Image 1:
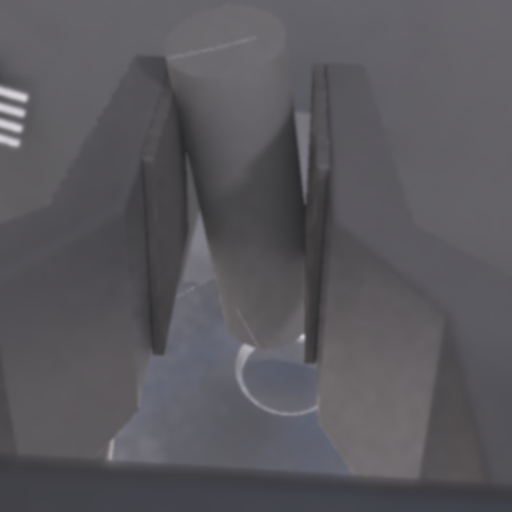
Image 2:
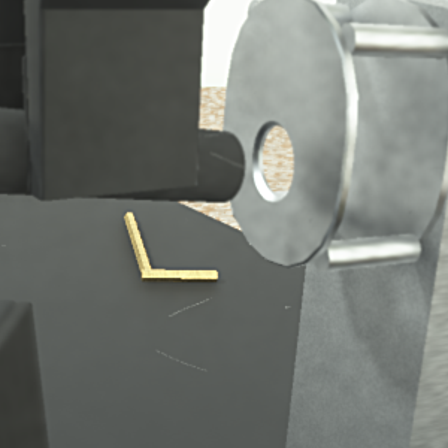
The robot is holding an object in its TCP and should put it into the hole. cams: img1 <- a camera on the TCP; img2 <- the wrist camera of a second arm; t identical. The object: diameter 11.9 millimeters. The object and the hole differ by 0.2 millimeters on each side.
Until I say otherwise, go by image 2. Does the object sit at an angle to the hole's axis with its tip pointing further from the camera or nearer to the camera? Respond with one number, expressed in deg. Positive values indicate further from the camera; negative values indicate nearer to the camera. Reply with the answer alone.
10
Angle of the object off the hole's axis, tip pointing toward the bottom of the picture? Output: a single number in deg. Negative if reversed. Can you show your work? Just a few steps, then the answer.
Tip at (222,167)
30 mm back along its center line: (57,155)
If it were straight, that would be at (43,174)
The difference has a component of 18.2 px toward the top of the picture
At about 6.87 px/mm, that's 18.2 / 6.87 = 2.6 mm
Its rear end leans asin(2.6 / 30) = 5° that way, so its tip points toward the bottom of the picture
=> 5
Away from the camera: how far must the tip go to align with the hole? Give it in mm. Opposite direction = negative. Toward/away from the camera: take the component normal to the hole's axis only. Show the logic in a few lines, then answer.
Image 2: tip at (222,167), hole at (272,161)
Image 1: tip at (269,306), hole at (287,368)
Let g be the gap along the axis, d the offset away from image 2's camera, and s the offset downward in image 2
s ≈ 0.7 mm
In image 2 it looks 8.2 mm out along the axis: 0.86 g + 0.51 d = 8.2
In image 1 it looks -2.9 mm across the axis (right is positive): 0.96 d - 0.27 s = -2.9
Solving: g = 11.2 mm, d = -2.8 mm
=> 2.8
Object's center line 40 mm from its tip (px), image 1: (227,56)
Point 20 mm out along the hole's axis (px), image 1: (296,257)
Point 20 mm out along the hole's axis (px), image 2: (166,165)
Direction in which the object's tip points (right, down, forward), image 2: [0.73, -0.01, 0.69]
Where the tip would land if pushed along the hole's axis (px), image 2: (281,164)
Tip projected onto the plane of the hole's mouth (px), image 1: (265,366)
